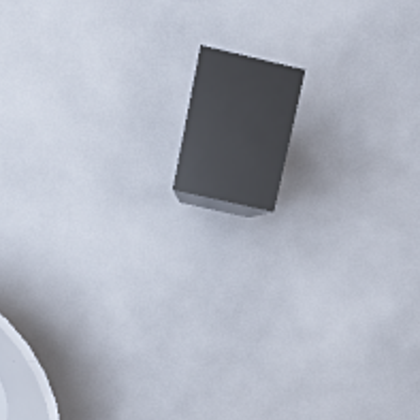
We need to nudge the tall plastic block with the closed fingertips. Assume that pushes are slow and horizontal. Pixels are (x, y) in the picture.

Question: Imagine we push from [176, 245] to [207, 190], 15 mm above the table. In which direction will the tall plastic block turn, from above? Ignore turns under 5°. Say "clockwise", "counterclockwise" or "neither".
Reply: neither
